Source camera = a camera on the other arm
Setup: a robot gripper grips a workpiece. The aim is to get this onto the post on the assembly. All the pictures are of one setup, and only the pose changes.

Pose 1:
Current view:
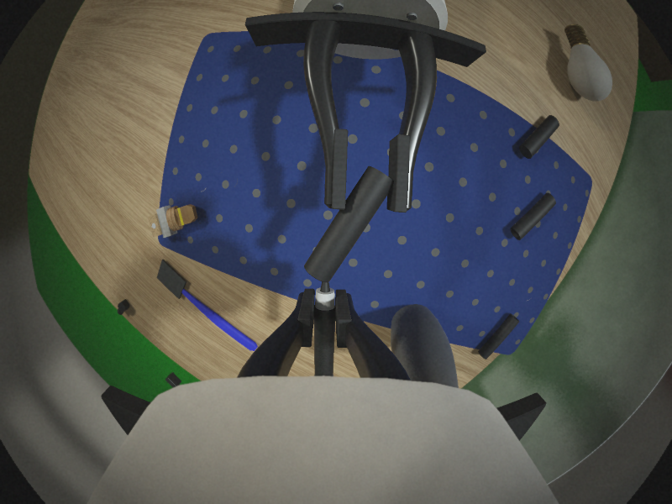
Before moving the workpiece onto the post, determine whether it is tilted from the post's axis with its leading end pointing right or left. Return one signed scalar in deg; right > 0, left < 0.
-31
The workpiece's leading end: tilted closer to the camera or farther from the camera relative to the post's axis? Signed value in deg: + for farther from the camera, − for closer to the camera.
2
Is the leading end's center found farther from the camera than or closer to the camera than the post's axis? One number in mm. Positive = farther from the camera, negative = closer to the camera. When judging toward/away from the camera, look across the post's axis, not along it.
-4.1
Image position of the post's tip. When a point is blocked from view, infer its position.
[325, 280]
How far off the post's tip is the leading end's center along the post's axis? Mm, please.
4.8 mm

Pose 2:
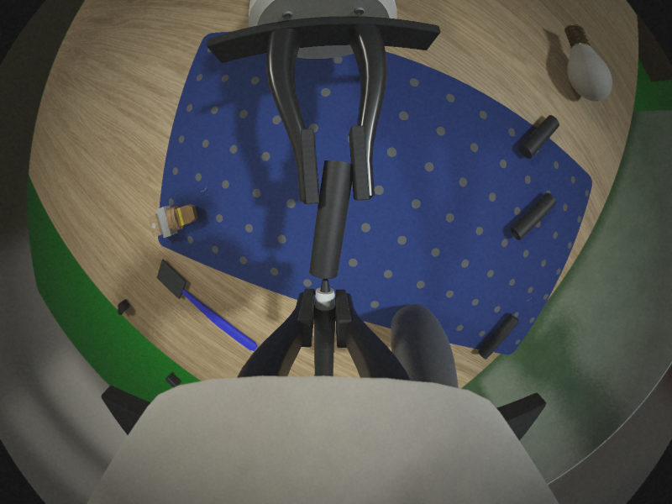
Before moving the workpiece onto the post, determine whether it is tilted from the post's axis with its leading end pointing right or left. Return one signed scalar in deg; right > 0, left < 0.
-6
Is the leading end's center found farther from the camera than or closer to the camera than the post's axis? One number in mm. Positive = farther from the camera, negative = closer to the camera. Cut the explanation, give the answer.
1.8
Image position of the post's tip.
[325, 280]
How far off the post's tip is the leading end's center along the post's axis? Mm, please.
2.6 mm

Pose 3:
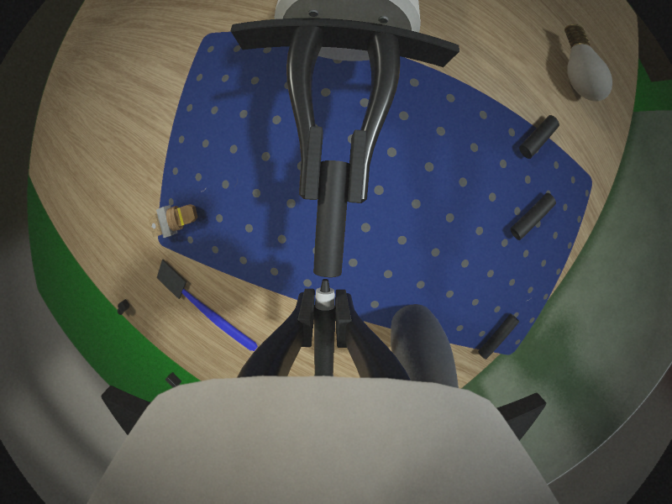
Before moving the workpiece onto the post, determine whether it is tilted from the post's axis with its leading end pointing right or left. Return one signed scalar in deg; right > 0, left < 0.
-2
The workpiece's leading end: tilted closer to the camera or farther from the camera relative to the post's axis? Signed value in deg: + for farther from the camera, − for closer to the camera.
-3
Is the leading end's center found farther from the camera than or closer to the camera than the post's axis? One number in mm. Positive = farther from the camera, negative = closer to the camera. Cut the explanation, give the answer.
2.7
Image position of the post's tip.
[325, 280]
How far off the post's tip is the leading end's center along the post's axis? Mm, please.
2.7 mm

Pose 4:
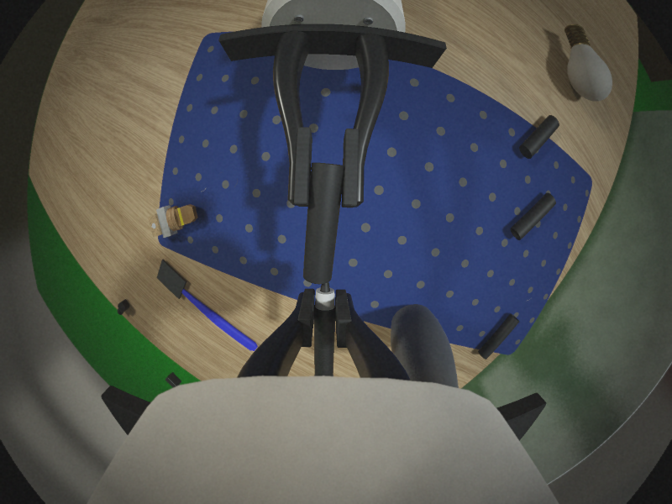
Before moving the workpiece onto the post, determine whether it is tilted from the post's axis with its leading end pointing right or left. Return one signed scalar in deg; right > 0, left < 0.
-4
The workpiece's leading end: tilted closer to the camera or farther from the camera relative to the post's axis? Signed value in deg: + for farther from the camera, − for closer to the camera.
9
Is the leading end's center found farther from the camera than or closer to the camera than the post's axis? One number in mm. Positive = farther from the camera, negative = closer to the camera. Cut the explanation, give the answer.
0.5
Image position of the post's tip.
[325, 280]
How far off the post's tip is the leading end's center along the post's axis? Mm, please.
1.3 mm

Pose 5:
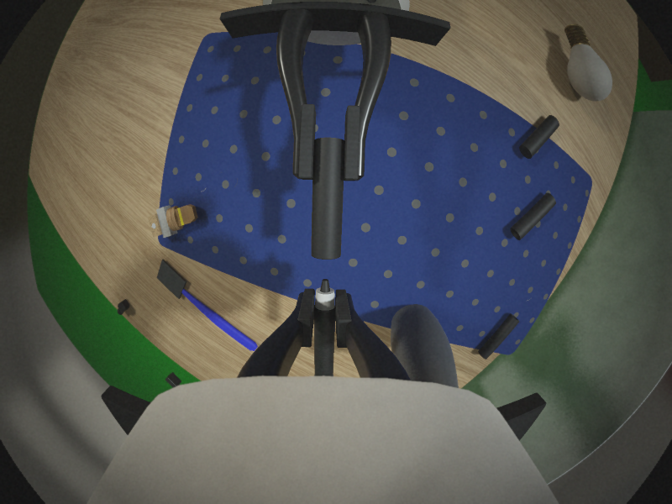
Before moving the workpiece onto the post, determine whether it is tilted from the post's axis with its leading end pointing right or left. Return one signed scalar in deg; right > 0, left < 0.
0
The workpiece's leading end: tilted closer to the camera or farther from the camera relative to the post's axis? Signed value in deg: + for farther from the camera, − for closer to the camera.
0
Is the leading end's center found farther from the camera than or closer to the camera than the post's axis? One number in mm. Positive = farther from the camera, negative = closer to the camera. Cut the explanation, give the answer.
0.0
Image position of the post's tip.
[325, 280]
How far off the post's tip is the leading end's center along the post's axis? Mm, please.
12.6 mm
